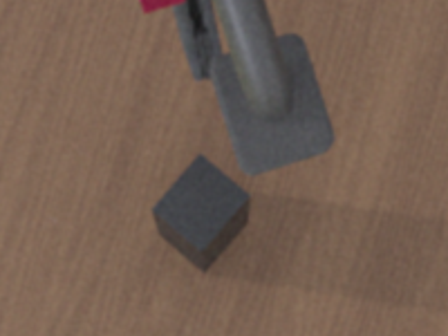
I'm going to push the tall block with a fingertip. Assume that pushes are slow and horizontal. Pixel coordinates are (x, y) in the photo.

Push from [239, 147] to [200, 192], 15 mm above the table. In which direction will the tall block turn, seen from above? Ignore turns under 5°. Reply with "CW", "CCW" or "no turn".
CCW
